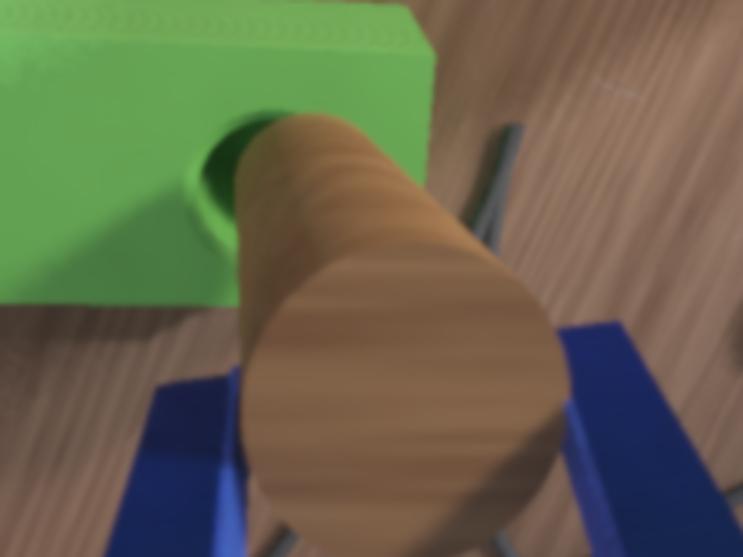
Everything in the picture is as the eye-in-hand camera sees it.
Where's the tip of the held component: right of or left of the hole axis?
Right
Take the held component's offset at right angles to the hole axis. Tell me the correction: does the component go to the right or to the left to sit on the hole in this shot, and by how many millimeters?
To the left, 6 millimeters
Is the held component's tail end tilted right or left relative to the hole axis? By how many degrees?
2.4 degrees right
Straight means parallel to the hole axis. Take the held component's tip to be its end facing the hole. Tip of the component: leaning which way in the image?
Left
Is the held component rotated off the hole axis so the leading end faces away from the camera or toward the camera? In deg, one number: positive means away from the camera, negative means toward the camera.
+10.5
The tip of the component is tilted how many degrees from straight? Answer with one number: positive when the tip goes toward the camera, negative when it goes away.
-10.5°
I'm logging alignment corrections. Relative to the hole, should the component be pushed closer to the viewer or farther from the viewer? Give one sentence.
It should be pushed farther from the viewer.
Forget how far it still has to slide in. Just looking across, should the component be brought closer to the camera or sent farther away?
farther away
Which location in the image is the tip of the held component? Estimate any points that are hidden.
(311, 188)
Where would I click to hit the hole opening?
(272, 193)
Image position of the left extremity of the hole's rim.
(197, 198)
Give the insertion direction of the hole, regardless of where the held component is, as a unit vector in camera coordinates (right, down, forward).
[-0.15, -0.23, 0.96]
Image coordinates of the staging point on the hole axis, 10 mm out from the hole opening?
(272, 215)
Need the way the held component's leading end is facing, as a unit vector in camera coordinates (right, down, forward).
[-0.18, -0.04, 0.98]
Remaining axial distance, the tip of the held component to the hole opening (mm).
13 mm
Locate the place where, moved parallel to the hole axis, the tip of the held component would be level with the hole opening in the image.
(308, 160)
